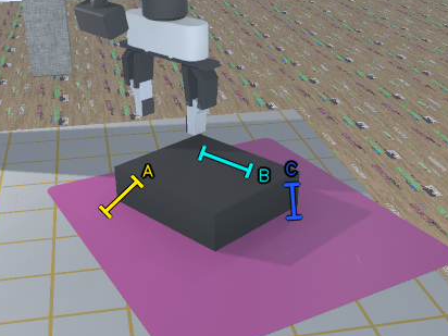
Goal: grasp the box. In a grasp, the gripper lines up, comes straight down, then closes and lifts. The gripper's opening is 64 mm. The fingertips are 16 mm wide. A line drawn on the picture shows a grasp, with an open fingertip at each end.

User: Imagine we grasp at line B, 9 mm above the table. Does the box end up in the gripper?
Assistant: No.
